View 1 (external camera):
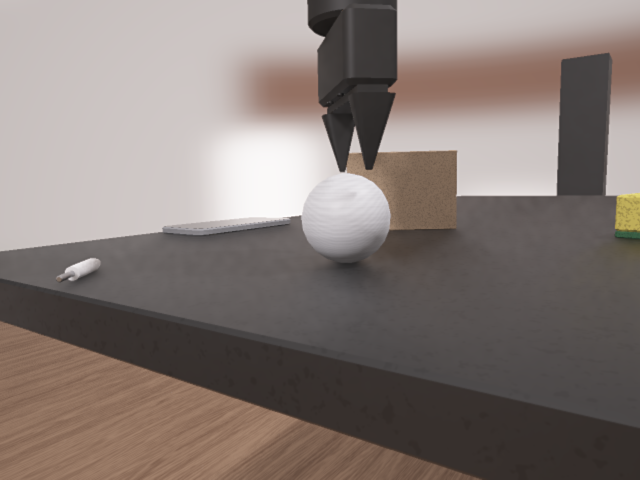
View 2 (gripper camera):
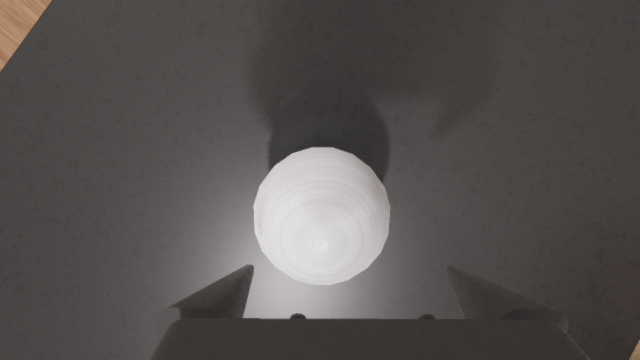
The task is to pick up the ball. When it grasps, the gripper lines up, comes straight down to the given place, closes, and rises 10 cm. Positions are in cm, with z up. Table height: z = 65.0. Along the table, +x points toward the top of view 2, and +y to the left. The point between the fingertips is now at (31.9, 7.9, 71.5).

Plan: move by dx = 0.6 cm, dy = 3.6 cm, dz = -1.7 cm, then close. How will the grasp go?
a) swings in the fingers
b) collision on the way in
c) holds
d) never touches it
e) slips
b

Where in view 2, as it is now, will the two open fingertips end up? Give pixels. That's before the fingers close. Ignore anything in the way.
(177, 235) and (353, 235)

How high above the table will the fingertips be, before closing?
4.7 cm
